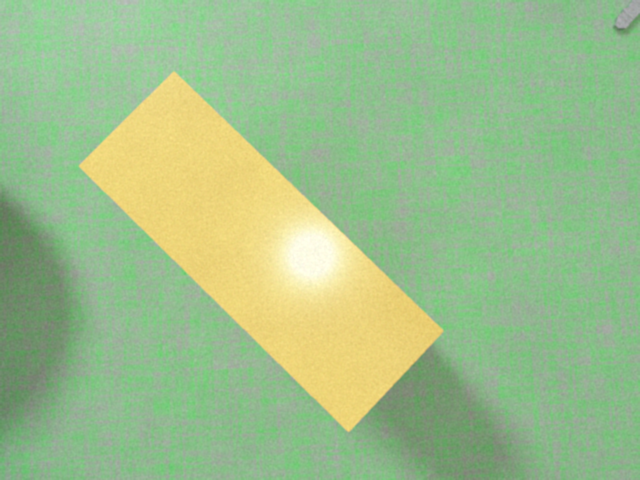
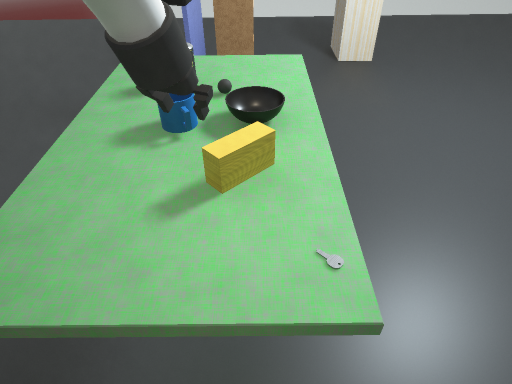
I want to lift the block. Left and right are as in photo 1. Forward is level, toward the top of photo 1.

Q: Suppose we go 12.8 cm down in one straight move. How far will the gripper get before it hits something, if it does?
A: All the way
